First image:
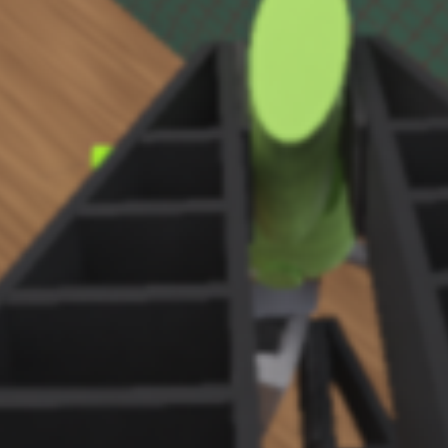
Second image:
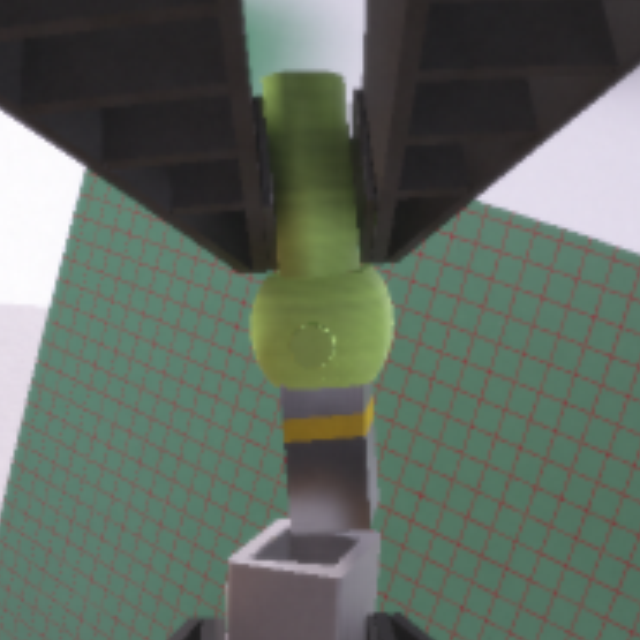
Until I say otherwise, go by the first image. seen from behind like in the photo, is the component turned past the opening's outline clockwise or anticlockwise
anticlockwise

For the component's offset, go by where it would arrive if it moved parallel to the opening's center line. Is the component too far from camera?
Yes

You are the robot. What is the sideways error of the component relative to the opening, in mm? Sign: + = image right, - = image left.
+2.1 mm

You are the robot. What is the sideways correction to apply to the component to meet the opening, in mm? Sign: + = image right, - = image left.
-2.1 mm

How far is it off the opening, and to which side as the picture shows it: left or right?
2.1 mm to the right

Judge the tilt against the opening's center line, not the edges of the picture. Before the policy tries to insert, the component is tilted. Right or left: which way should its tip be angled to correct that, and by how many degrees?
Left, 7 degrees
